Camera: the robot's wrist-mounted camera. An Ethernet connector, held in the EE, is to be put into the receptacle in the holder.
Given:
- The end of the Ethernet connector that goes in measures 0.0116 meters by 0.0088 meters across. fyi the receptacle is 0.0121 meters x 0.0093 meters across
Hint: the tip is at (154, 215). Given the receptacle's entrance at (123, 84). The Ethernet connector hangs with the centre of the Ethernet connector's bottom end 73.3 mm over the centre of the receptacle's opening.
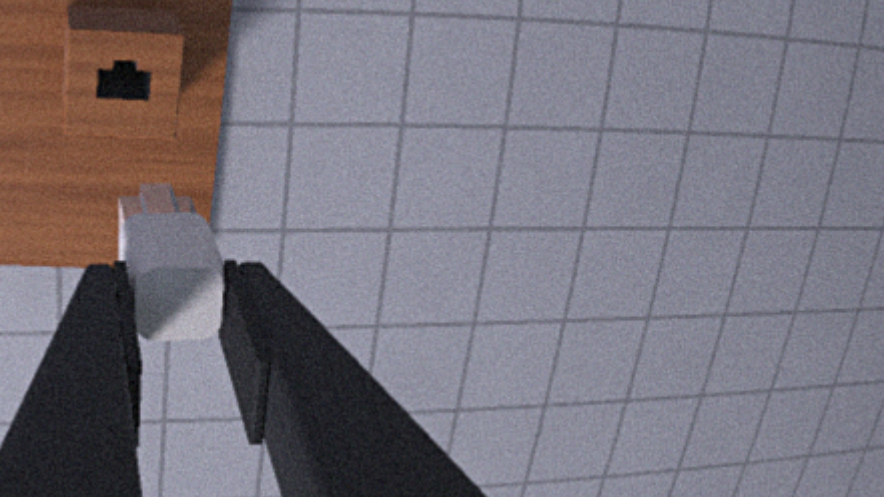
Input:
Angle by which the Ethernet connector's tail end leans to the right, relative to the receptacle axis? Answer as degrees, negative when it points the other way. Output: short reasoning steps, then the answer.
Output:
Tip at (154, 215)
30 mm back along its center line: (175, 291)
If it were straight, that would be at (174, 300)
The difference has a component of 3.0 px to the right
At about 7.2 px/mm, that's 3.0 / 7.2 = 0.4 mm
Its tail end leans asin(0.4 / 30) = 1° that way, so its tip points to the left
Answer: +1

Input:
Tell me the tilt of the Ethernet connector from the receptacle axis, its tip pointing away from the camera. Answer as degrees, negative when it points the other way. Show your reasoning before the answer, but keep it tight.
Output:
Tip at (154, 215)
30 mm back along its center line: (175, 291)
If it were straight, that would be at (174, 300)
The difference has a component of 8.3 px nearer to the camera
At about 6.34 px/mm, that's 8.3 / 6.34 = 1.3 mm
Its tail end leans asin(1.3 / 30) = 2° that way, so its tip points further from the camera
Answer: +2

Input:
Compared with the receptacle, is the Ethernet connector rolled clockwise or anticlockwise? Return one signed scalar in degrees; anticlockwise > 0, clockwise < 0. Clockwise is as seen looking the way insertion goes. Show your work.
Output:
Across its tip, its midline runs from (118, 215) to (189, 214)
Matched to the receptacle, that would run from (119, 213) to (189, 216)
So it's rolled about 3° anticlockwise
Answer: +3

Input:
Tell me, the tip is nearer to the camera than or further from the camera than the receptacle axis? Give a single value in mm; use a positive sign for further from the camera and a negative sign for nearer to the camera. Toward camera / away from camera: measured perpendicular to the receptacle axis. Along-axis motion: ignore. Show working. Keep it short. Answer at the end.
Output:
Tip at (154, 215), receptacle at (123, 84)
Gap along the axis ≈ 73.3 mm
Pushed straight in, it lands at (122, 85)
Its miss has a component of 0.4 px further from the camera
Scale that way ≈ 4.25 px/mm
Offset = 0.4 / 4.25 = 0.1 mm
Answer: +0.1
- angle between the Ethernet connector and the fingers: 3°
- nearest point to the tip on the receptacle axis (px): (155, 214)
